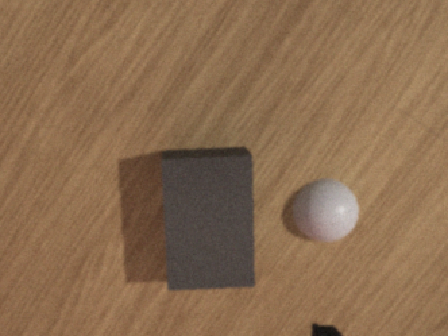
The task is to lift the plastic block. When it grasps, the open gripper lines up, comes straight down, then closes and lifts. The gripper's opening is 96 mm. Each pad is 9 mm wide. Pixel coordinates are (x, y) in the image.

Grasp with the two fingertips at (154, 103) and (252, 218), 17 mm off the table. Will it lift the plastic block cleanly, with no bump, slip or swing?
No
